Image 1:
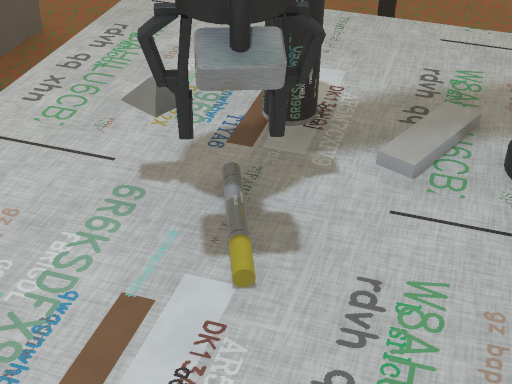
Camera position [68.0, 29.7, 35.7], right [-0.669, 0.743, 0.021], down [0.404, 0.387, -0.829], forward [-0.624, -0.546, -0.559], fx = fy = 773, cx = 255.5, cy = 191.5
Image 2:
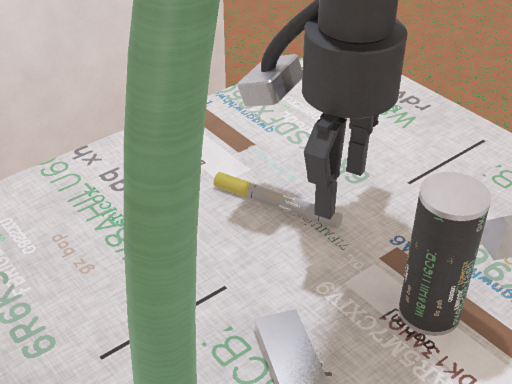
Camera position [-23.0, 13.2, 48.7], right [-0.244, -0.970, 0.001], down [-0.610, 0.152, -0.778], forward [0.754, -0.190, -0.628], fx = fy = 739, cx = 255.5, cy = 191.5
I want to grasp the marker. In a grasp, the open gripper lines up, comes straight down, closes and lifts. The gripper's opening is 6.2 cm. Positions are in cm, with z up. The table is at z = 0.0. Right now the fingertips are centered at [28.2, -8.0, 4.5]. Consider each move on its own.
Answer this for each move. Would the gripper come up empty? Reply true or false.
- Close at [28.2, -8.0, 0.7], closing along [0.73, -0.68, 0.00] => false
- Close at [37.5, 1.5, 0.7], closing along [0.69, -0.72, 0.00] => false
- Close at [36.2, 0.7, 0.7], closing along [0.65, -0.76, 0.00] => false
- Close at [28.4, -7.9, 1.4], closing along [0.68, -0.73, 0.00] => true
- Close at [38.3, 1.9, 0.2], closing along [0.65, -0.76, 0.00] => false
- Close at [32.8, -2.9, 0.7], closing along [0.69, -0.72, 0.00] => false
